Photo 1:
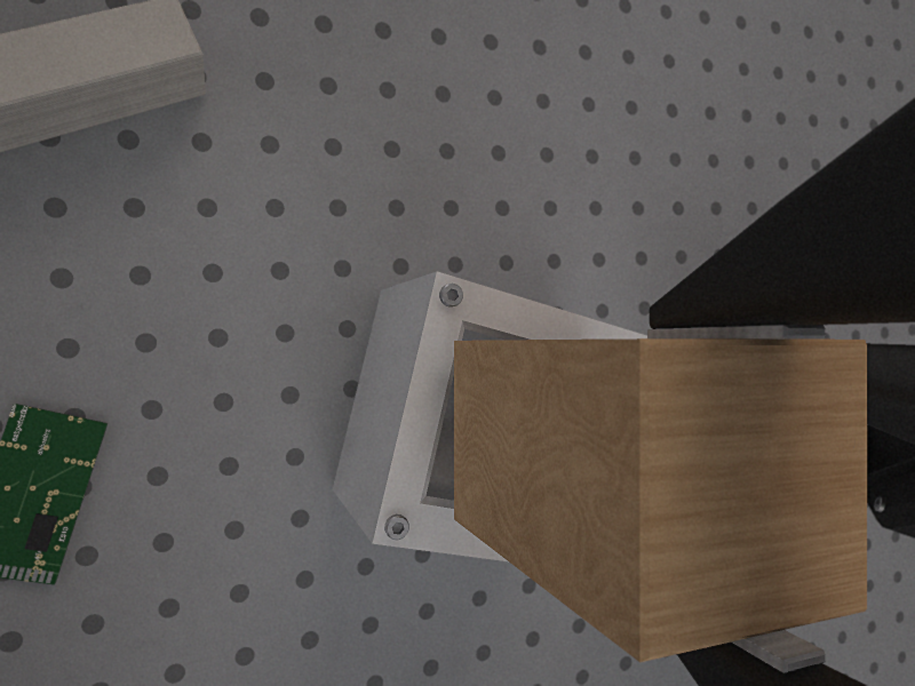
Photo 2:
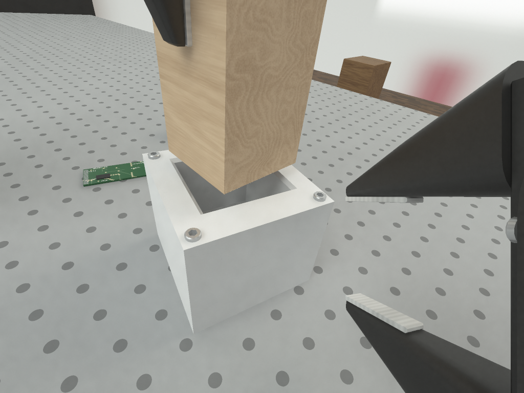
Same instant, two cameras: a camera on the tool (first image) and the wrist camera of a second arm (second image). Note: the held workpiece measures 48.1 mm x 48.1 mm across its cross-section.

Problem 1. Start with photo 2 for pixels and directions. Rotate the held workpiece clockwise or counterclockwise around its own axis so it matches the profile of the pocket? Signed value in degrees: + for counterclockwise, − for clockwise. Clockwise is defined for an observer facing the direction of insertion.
-14

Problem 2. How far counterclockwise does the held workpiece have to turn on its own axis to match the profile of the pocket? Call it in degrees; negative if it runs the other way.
-14

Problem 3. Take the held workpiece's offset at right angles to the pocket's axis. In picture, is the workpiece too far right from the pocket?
Yes

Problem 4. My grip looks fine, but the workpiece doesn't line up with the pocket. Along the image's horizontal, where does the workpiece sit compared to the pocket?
To the right of it.

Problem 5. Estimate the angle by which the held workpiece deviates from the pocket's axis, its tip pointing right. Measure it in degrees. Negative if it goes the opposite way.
0

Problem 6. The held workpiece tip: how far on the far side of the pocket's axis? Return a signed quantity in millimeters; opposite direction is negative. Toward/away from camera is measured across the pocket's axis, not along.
2.2

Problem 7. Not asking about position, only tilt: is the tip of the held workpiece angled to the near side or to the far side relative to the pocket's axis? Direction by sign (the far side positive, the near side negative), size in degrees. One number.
0
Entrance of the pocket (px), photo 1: (522, 428)
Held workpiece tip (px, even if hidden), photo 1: (531, 425)
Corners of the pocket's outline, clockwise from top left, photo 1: (467, 328), (606, 367), (574, 521), (428, 497)
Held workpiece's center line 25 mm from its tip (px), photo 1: (579, 438)
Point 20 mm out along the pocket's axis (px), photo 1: (557, 438)
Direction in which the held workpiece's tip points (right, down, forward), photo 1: [-0.36, 0.00, 0.93]
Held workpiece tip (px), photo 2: (232, 158)
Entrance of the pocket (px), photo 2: (230, 173)
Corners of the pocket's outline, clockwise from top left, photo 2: (173, 159), (249, 147), (292, 187), (203, 210)
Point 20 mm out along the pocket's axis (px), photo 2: (231, 139)
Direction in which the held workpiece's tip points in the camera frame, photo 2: [-0.09, 0.80, 0.60]
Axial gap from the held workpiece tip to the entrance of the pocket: 8.0 mm
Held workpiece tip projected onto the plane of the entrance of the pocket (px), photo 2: (232, 171)
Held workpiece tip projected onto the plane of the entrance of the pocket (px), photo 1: (519, 421)
